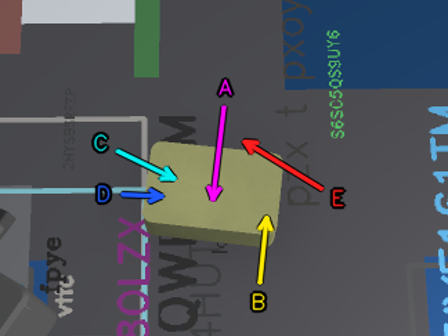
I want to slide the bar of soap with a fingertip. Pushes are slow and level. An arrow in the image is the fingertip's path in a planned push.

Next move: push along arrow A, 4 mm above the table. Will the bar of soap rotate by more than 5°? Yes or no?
No
